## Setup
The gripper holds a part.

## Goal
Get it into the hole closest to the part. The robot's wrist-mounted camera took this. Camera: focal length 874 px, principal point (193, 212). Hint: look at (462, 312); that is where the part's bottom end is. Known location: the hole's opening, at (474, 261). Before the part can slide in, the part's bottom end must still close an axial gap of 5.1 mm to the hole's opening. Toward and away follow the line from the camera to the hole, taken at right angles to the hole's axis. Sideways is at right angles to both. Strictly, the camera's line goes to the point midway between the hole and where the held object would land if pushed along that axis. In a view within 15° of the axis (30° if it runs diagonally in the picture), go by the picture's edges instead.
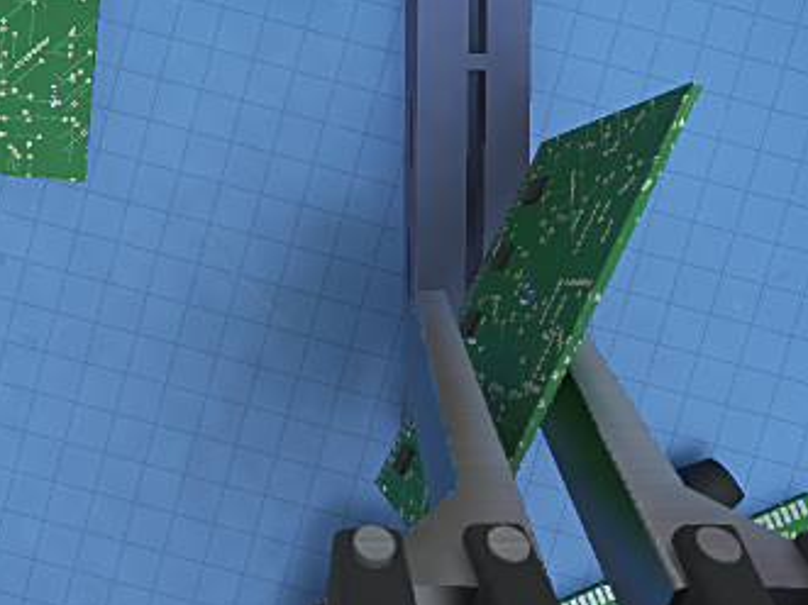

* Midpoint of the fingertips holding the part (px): (478, 326)
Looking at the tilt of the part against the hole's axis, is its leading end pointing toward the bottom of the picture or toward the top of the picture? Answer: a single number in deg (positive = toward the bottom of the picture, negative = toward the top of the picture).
6
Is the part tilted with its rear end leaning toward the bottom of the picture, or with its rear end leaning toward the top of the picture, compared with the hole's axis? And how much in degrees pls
Up, 6 degrees
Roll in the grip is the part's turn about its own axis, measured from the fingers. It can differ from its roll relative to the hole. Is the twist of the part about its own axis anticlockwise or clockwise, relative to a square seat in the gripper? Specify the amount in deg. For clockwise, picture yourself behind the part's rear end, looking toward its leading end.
Clockwise, 27 degrees
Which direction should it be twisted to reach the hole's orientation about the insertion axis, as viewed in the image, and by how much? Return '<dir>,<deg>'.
counterclockwise,27
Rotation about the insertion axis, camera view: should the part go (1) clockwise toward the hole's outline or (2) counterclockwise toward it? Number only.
2
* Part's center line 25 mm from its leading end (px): (502, 318)
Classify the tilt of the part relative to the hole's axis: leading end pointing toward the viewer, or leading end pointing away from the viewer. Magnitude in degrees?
Away, 3 degrees
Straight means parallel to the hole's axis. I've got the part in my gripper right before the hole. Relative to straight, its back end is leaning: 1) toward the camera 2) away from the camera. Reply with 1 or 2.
1
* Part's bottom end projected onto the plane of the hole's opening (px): (454, 308)
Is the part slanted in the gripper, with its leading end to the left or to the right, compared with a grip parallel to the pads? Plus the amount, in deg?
Right, 1 degree
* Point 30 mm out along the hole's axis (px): (527, 279)
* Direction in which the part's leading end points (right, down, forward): [0.02, 0.07, 1.00]
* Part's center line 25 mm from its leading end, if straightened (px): (504, 335)
